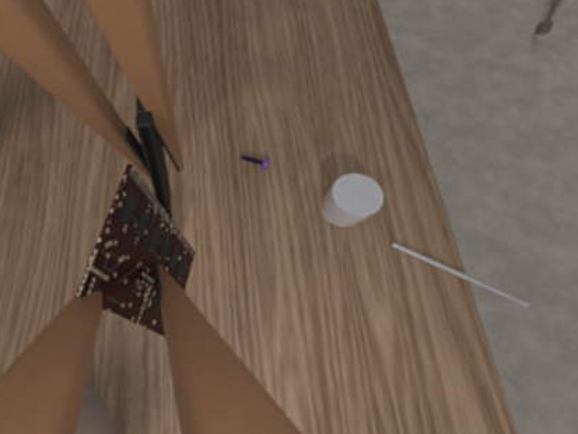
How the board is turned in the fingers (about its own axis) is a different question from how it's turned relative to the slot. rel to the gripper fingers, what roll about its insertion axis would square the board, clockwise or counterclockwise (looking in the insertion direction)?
clockwise

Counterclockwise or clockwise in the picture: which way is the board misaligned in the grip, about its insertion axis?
counterclockwise

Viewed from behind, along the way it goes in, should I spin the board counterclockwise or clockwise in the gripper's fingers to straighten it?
clockwise

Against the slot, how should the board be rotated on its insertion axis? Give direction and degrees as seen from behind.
Clockwise 15°

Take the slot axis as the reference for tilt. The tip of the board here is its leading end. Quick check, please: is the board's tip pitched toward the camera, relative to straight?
Yes

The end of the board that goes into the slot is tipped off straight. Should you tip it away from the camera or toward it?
away

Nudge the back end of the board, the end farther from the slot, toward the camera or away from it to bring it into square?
Toward the camera

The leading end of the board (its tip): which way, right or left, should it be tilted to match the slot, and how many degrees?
Left, 18°

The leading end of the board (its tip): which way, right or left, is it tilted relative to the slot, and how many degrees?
Right, 18°

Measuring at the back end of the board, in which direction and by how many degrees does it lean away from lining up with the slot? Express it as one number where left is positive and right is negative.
+18°

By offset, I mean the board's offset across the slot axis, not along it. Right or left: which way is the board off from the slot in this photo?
It's off to the right.

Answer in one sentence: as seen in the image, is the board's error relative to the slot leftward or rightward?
Its error is rightward.
